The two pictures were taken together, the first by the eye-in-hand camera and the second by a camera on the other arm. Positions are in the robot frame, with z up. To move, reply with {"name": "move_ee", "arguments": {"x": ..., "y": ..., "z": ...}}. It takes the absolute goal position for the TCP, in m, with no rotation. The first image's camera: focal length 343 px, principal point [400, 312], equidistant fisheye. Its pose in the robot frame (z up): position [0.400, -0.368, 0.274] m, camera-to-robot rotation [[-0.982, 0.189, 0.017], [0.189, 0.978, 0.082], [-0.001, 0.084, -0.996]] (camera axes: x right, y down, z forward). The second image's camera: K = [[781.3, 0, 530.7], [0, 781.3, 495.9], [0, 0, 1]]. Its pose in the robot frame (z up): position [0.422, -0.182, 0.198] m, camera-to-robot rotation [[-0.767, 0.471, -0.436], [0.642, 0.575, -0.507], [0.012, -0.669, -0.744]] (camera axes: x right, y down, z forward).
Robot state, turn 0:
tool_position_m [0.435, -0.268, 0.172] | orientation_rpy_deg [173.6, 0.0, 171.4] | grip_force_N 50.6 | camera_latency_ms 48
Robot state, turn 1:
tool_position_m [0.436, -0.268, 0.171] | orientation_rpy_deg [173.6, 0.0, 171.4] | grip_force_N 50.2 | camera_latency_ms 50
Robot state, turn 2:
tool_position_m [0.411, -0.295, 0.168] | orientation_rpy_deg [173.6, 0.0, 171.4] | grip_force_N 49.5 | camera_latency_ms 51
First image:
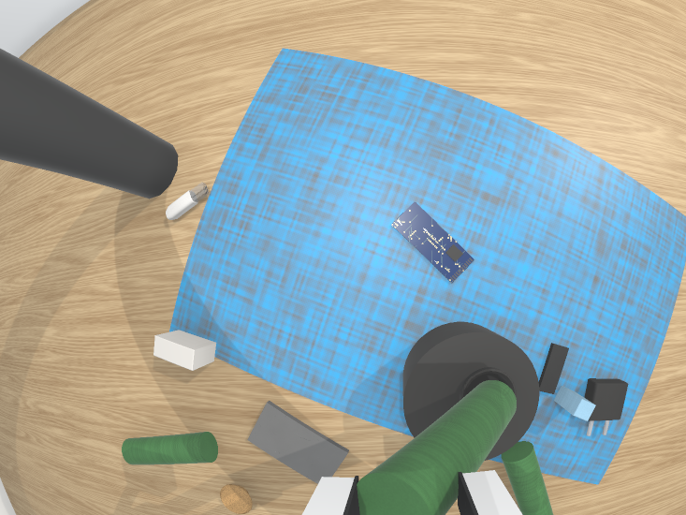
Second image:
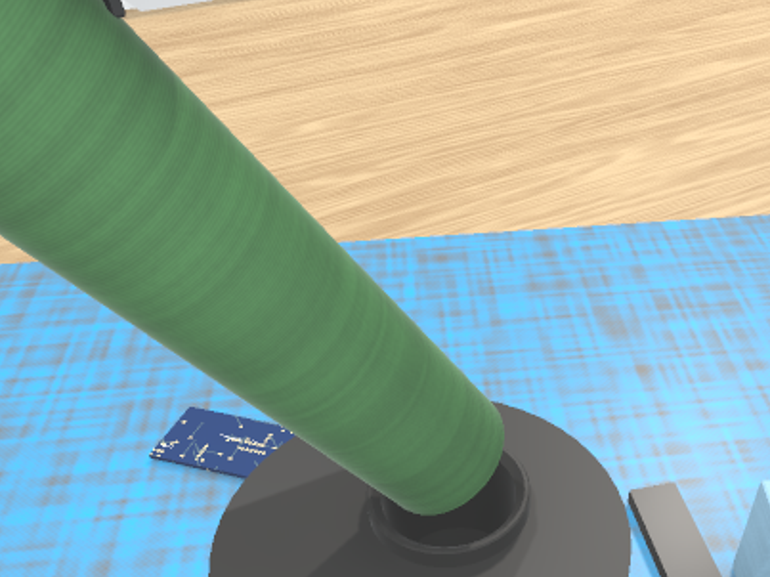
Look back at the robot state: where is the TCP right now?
[0.411, -0.295, 0.168]
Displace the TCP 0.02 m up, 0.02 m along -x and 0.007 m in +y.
{"name": "move_ee", "arguments": {"x": 0.391, "y": -0.288, "z": 0.188}}
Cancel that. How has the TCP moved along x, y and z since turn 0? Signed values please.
[-0.024, -0.027, -0.004]
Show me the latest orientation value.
[173.6, 0.0, 171.4]
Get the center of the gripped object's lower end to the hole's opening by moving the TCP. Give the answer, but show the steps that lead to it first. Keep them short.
Now at [0.411, -0.295, 0.168]
Move by [0.000, 0.000, -0.012]
x: 0.411 + 0.000 = 0.411
y: -0.295 + 0.000 = -0.295
z: 0.168 - 0.012 = 0.156
=> {"name": "move_ee", "arguments": {"x": 0.411, "y": -0.295, "z": 0.156}}
